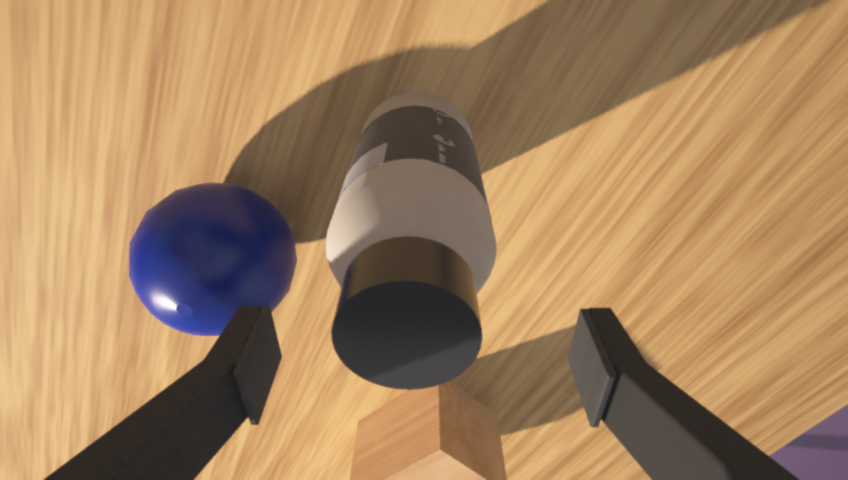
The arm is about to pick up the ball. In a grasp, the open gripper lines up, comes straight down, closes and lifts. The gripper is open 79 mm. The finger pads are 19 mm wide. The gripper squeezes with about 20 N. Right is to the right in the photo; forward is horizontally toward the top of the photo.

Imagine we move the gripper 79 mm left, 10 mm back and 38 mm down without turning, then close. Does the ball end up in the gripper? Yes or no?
Yes

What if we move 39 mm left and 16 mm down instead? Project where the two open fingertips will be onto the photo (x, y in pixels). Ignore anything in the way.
[160, 292] and [426, 293]

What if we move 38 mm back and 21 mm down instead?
[312, 367] and [537, 368]
